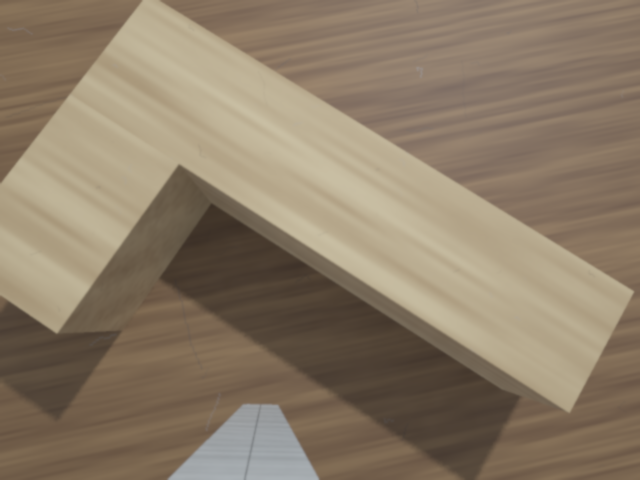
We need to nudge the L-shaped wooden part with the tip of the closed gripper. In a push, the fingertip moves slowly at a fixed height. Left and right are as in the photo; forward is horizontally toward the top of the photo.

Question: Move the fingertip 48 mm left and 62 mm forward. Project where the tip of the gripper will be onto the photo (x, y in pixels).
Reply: (59, 135)

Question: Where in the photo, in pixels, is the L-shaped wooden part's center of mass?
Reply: (280, 213)

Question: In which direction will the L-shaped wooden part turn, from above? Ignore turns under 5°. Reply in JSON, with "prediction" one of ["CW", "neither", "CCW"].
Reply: {"prediction": "CW"}
